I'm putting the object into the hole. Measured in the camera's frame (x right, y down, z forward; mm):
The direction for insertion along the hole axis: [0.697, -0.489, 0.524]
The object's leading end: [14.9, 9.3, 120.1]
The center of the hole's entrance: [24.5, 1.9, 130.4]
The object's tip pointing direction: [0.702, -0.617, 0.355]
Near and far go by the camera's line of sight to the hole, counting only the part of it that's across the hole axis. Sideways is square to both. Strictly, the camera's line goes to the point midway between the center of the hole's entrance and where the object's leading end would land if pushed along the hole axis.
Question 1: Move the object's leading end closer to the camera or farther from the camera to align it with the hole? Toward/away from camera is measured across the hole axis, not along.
Farther

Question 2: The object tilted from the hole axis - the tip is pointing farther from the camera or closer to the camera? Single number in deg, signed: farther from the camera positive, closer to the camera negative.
-11

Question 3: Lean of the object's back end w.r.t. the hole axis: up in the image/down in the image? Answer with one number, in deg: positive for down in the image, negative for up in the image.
4
